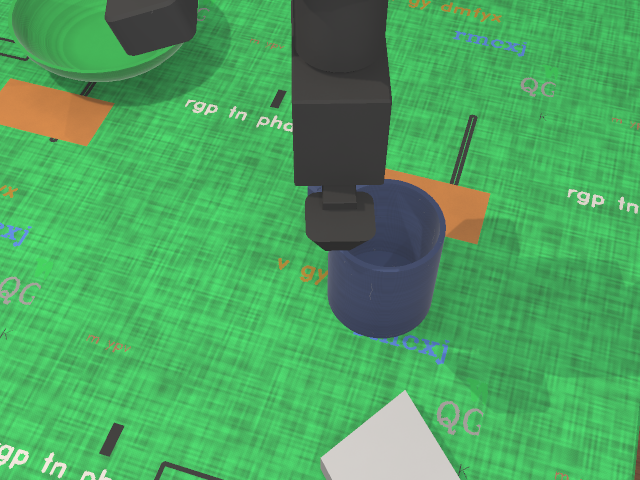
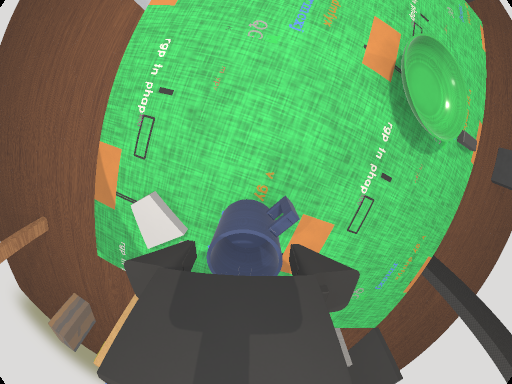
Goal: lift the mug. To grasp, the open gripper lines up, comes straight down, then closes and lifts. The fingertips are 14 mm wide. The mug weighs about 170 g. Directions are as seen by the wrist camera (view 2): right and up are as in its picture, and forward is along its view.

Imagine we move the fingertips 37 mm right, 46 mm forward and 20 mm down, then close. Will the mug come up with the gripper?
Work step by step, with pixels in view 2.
Open fingertips: (249, 256) and (318, 256)
Their height above the table: 67 mm
Way in: clear.
The fingers overlap it by 10 mm from their tips.
Width at the pads: 4 mm
Once gripped, the pads press on it head-on.
Weight: about 170 g
Center of mass: (250, 235), 29 mm horizontally from the middle of where it's gripped
The pads can hold that.
Answer: Yes

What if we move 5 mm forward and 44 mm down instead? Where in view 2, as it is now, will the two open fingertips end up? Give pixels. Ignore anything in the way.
(202, 297) and (286, 300)

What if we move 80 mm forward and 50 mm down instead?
(218, 270) and (276, 272)
